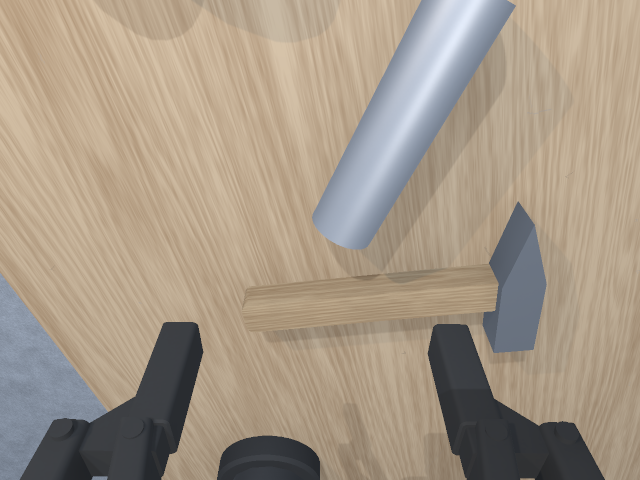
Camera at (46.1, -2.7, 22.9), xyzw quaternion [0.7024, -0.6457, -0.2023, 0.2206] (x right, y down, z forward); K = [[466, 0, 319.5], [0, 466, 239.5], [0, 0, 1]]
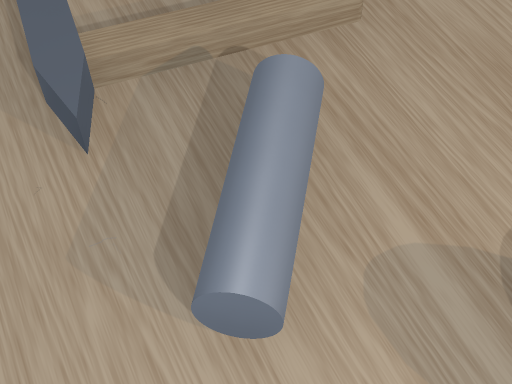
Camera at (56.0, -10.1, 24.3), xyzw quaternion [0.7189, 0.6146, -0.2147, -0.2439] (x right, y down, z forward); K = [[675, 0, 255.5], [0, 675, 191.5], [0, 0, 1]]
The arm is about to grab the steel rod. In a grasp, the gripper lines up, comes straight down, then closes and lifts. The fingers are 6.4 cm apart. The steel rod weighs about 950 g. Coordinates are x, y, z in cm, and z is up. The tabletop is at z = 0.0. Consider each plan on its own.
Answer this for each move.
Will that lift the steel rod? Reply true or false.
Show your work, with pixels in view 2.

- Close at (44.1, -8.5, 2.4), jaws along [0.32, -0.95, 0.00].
Open fingertips: (175, 337) and (331, 266)
Their height above the table: 2.4 cm
Way in: clear.
The fingers overlap it by 1.1 cm from their tips.
They meet a corner or a slope.
That's too steep for friction to hold.
Answer: false

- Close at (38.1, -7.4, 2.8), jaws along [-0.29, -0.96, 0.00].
Open fingertips: (183, 158) and (336, 174)
Their height above the table: 2.8 cm
Way in: clear.
The fingers overlap it by 0.7 cm from their tips.
They meet a corner or a slope.
That's too steep for friction to hold.
Answer: false
